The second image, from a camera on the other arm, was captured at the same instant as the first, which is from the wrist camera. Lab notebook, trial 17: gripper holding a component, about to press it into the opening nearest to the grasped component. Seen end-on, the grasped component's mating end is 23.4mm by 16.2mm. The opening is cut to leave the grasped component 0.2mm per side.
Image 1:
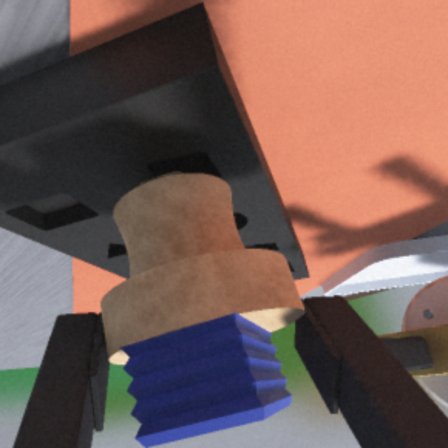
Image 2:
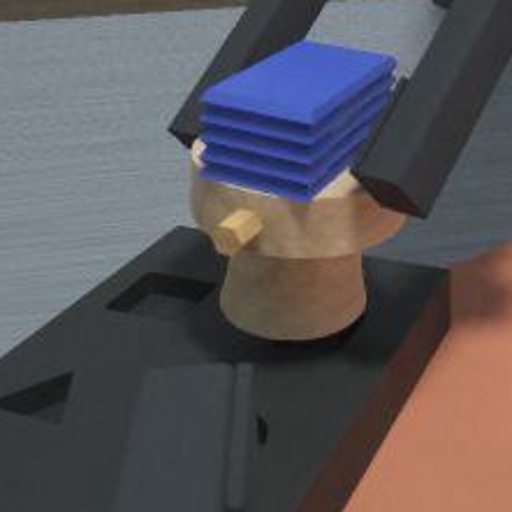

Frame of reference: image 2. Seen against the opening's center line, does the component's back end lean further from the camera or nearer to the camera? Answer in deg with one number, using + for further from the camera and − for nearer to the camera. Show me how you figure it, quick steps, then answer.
Tip at (292, 320)
50 mm back along its center line: (303, 124)
If it were straight, that would be at (284, 121)
The difference has a component of 2.6 px nearer to the camera
At about 1.39 px/mm, that's 2.6 / 1.39 = 1.9 mm
Its back end leans asin(1.9 / 50) = 2° that way, so its tip points further from the camera
=> -2
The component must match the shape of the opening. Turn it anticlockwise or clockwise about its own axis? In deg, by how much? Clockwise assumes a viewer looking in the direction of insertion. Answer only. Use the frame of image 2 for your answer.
1 degree anticlockwise
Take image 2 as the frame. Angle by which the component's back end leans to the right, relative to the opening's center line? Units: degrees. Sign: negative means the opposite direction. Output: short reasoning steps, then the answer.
Tip at (292, 320)
50 mm back along its center line: (303, 124)
If it were straight, that would be at (284, 121)
The difference has a component of 19.1 px to the right
At about 4.44 px/mm, that's 19.1 / 4.44 = 4.3 mm
Its back end leans asin(4.3 / 50) = 5° that way, so its tip points to the left
=> 5
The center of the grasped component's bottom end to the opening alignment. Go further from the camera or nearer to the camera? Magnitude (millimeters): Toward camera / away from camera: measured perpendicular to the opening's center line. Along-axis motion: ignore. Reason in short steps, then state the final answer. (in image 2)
Image 2: tip at (292, 320), opening at (322, 327)
Image 1: tip at (168, 187), opening at (186, 173)
Let g be the gap along the axis, d the offset away from image 2's camera, and s the offset to the right in image 2
s ≈ -7.1 mm
In image 2 it looks 1.7 mm out along the axis: 0.87 g + 0.49 d + 0.01 s = 1.7
In image 1 it looks 3.0 mm out along the axis: 0.89 g - 0.35 d - 0.28 s = 3.0
Solving: g = 1.5 mm, d = 0.9 mm
=> 0.9 mm nearer
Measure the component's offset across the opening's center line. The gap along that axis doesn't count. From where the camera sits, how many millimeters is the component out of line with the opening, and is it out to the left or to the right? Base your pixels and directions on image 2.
7.1 mm, to the left
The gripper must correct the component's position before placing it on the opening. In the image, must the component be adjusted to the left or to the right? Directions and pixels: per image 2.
To the right
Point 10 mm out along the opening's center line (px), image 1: (192, 205)
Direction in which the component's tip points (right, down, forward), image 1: [-0.22, -0.86, 0.46]
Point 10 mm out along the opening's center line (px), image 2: (321, 289)
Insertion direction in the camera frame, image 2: [0.03, 0.96, 0.28]
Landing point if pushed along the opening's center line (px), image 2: (292, 326)
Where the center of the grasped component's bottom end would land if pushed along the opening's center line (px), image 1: (167, 182)
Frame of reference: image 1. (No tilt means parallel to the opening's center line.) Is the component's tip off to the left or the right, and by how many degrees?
The left, 5°
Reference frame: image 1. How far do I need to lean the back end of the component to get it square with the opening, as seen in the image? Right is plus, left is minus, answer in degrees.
-5°
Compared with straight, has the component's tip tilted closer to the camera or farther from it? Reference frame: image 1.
Farther from the camera.
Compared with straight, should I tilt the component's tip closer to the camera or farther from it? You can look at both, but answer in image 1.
Closer to the camera.
